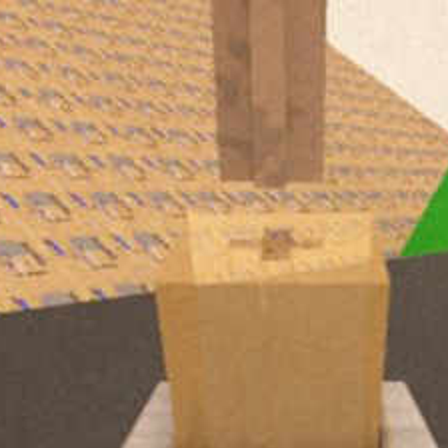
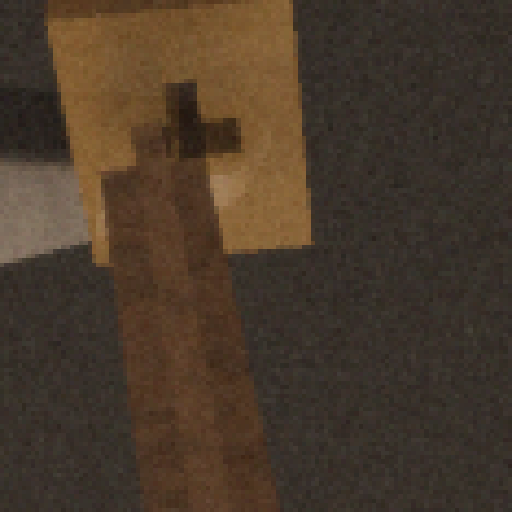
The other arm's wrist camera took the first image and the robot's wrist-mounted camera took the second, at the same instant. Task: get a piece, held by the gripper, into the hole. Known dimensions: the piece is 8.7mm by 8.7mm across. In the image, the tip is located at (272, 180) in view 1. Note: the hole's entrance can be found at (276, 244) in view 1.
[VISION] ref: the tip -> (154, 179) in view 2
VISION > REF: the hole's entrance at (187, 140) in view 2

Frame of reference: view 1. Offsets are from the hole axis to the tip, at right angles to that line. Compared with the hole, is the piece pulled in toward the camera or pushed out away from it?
Pulled in

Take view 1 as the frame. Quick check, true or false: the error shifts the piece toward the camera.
True

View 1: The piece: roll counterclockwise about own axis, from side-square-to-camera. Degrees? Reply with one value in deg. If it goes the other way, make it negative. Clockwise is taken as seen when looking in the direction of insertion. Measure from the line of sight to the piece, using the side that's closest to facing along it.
-3

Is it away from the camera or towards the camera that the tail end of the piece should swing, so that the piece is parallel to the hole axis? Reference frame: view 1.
Towards

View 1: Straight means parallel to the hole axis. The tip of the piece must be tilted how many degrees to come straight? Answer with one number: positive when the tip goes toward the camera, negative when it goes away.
-5°

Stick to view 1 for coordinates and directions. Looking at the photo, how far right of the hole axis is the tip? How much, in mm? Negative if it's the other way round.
-0.2

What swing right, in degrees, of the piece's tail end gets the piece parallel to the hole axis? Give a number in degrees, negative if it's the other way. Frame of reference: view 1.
-1
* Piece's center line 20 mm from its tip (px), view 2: (177, 315)
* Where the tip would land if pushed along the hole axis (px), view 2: (154, 142)
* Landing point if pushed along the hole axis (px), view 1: (274, 254)
